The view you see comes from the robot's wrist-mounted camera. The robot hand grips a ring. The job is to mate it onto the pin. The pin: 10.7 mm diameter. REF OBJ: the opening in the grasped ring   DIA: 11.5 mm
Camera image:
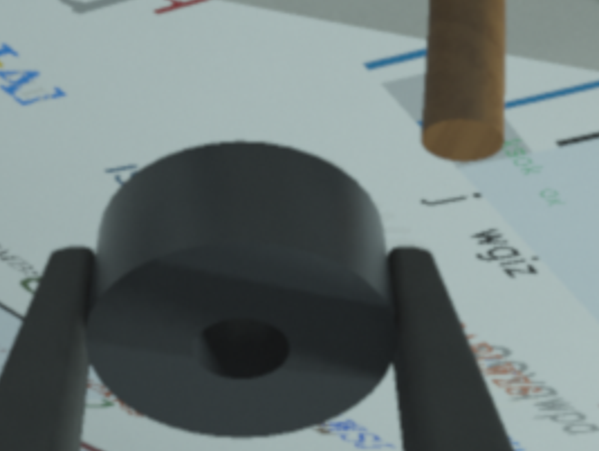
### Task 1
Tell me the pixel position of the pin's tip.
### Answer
[462, 141]
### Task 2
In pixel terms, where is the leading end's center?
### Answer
[241, 246]
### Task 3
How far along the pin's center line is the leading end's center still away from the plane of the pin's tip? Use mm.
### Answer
13 mm
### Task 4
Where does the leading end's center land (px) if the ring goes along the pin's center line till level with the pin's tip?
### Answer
[254, 161]
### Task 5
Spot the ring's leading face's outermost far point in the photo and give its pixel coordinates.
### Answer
[245, 338]
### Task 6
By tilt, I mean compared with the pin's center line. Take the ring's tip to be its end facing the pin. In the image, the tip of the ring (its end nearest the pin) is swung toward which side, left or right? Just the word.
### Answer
left
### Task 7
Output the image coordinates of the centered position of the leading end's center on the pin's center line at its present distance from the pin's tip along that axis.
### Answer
[457, 231]
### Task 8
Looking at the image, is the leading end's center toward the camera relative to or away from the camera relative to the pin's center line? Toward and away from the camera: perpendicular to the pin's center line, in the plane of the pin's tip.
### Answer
Away
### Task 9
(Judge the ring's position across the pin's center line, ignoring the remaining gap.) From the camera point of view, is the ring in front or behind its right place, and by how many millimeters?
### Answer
Behind, 11 mm
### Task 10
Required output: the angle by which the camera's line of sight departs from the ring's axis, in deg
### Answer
46
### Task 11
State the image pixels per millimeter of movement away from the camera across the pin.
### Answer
4.1
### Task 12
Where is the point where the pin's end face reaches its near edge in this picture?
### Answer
[467, 119]
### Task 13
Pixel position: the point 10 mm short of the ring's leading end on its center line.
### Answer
[241, 304]
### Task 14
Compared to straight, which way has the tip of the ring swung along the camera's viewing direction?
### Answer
Away from the camera
